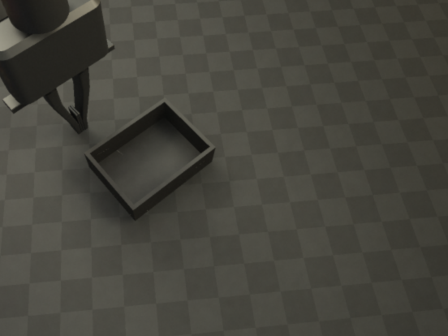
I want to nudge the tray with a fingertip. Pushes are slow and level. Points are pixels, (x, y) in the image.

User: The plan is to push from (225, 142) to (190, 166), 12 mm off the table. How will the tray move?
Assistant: It slides, and turns clockwise by about 15° (seen from above).
